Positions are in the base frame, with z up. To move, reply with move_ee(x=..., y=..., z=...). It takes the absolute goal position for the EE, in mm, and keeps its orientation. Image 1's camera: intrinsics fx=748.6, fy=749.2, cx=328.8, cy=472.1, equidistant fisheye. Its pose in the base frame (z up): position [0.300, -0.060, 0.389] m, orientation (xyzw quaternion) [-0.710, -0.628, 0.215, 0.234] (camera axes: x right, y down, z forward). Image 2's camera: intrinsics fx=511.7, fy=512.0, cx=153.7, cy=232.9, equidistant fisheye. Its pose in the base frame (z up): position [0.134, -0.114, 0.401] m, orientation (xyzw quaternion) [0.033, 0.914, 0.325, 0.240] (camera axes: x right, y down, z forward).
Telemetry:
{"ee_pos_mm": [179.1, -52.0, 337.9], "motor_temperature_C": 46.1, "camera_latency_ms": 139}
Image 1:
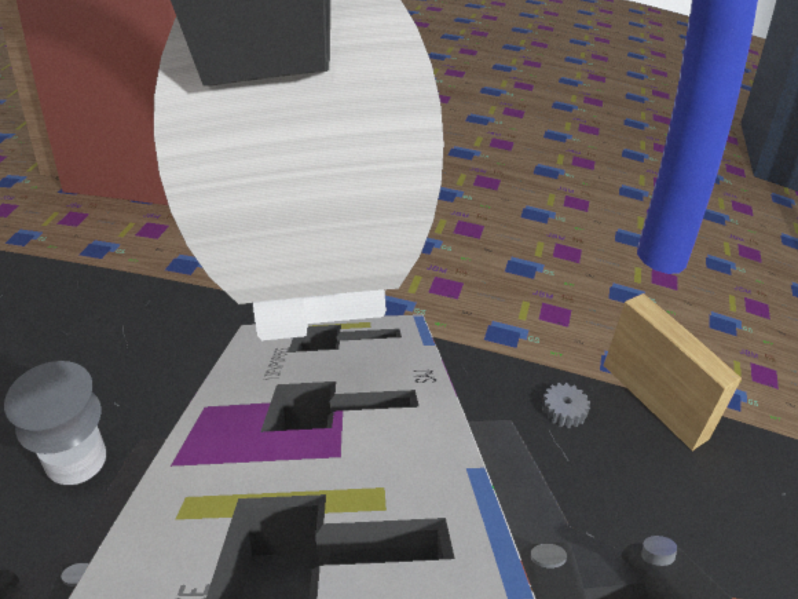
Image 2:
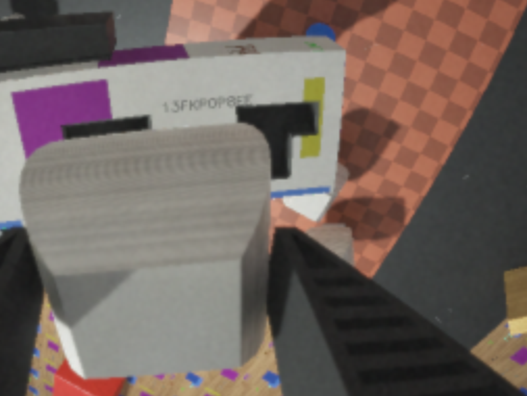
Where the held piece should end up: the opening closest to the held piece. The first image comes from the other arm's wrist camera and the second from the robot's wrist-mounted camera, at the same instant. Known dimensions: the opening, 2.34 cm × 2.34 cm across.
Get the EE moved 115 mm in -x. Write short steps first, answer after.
Now at [179.1, -52.0, 337.9]
Move by [-115.0, 0.0, 0.0]
x: 179.1 - 115.0 = 64.1
y: -52.0 + 0.0 = -52.0
z: 337.9 + 0.0 = 337.9
Answer: move_ee(x=64.1, y=-52.0, z=337.9)
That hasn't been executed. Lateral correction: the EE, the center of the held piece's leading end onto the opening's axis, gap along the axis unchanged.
move_ee(x=189.7, y=-50.8, z=343.9)
